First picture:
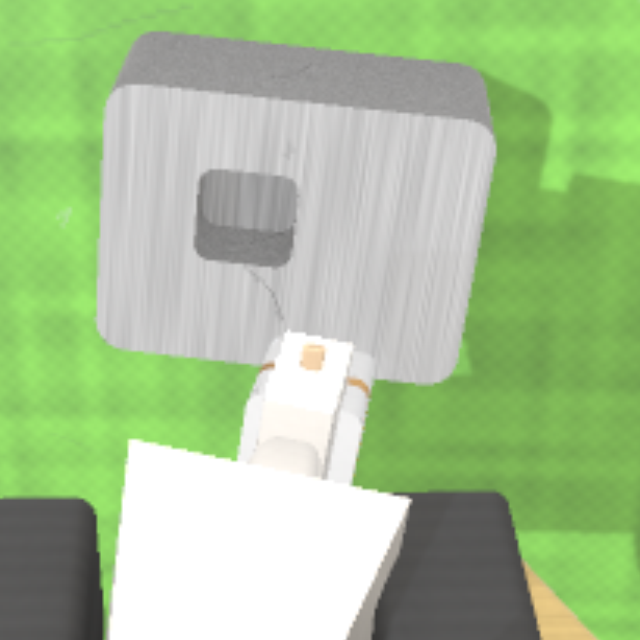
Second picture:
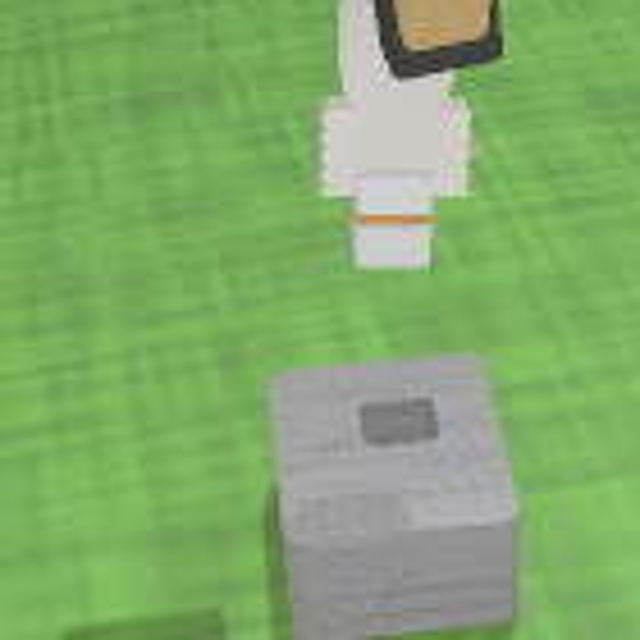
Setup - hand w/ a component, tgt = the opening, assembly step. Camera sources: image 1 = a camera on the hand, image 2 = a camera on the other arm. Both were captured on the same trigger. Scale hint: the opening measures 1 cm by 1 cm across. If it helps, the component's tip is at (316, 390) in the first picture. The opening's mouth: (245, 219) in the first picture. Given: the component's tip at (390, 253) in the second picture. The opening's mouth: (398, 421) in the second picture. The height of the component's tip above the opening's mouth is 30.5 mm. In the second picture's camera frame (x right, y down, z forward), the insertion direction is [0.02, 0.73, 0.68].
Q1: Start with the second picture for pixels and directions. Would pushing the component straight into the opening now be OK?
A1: Not yet. Swing the component's rear end 5° left and 6° toward the camera, pivoting on its tip. Turn it 2° counterclockwise, as seen from its rear end. Shift the component 8.3 mm away from the camera. Then push it straight in.
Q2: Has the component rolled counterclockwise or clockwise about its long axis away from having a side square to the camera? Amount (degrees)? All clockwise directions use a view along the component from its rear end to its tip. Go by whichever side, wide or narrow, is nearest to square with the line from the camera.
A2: Hard to tell from this view: somewhere between 6° clockwise and 22° counterclockwise. A closer look or another angle would help.
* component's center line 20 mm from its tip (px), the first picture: (279, 511)
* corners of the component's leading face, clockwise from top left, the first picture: (274, 334), (375, 355), (357, 445), (259, 424)
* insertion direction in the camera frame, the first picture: [0.09, -0.51, 0.85]
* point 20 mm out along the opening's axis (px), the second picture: (391, 292)
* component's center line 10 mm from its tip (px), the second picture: (393, 175)
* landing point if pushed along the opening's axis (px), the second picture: (402, 459)
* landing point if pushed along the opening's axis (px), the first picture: (327, 231)
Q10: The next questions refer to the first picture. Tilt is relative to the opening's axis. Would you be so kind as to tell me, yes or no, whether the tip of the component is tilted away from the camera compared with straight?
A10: Yes
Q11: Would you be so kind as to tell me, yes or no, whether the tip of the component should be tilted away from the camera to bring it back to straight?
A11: No
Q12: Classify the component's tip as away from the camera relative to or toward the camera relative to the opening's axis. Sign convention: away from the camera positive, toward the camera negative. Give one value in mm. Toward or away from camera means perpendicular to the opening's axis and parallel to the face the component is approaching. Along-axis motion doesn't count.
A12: 0.3
